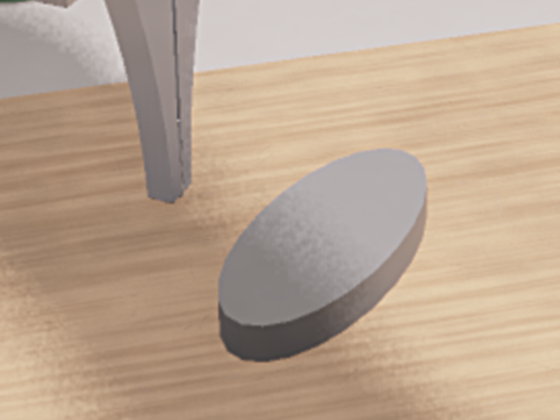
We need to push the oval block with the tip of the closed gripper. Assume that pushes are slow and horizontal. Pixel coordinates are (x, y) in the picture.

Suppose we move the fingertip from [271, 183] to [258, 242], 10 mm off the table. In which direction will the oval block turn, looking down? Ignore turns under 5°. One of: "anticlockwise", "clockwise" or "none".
anticlockwise
